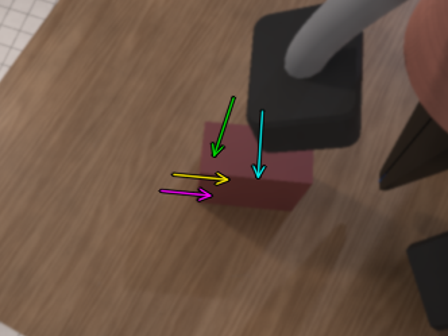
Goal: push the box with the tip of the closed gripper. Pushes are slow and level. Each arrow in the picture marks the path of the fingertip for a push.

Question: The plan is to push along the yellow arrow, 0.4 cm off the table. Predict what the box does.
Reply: It slides along with almost no turn.
